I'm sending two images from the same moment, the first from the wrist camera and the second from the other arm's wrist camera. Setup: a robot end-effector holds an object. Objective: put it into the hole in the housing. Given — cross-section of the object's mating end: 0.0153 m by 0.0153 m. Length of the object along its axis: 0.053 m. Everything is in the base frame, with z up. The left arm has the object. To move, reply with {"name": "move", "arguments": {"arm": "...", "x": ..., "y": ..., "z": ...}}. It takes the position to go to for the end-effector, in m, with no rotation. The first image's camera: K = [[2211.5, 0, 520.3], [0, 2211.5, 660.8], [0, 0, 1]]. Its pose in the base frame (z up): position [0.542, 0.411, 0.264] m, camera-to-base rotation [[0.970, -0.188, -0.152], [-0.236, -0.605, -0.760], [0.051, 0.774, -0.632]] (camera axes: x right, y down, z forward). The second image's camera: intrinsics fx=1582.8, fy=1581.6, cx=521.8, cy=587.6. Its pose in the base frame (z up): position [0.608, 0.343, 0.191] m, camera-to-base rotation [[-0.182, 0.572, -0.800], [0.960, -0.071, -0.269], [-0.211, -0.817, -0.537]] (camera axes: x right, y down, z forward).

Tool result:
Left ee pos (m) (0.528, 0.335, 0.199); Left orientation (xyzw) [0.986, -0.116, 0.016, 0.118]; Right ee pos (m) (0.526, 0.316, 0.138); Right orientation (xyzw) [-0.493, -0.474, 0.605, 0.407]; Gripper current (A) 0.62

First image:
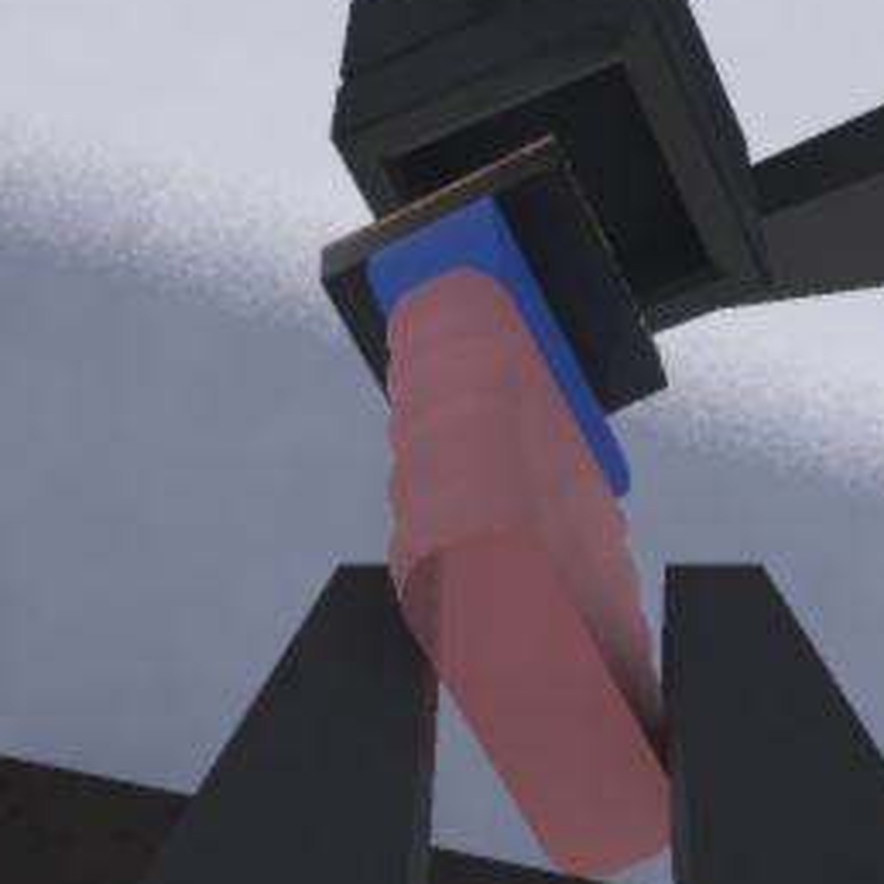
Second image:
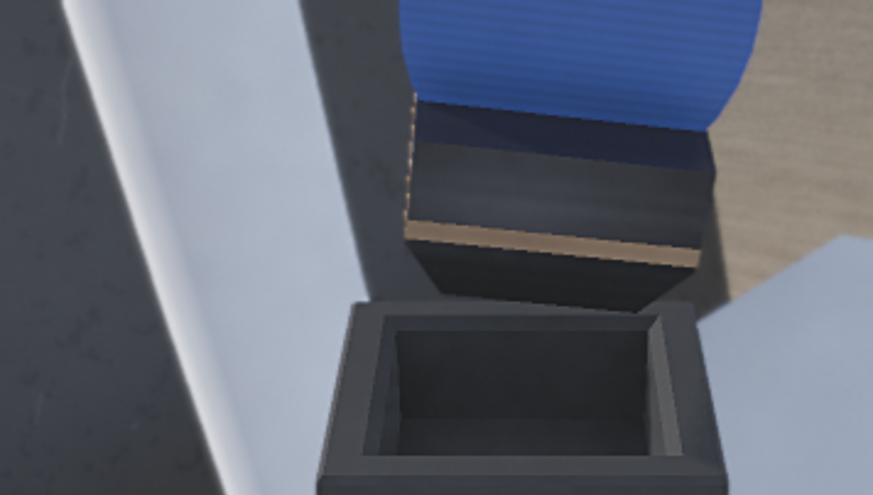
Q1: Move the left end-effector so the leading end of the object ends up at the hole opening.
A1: {"name": "move", "arguments": {"arm": "left", "x": 0.532, "y": 0.334, "z": 0.193}}

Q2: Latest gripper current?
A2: 0.62 A
